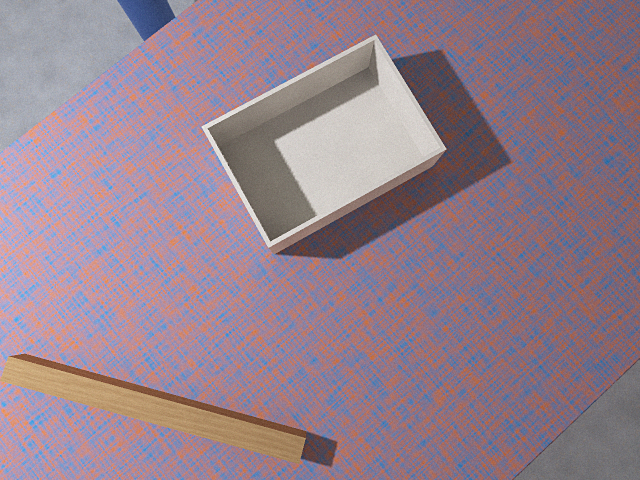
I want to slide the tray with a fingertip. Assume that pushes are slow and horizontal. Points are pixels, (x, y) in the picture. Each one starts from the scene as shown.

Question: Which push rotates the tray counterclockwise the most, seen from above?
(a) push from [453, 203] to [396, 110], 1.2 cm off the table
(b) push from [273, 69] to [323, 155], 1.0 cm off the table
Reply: (a)
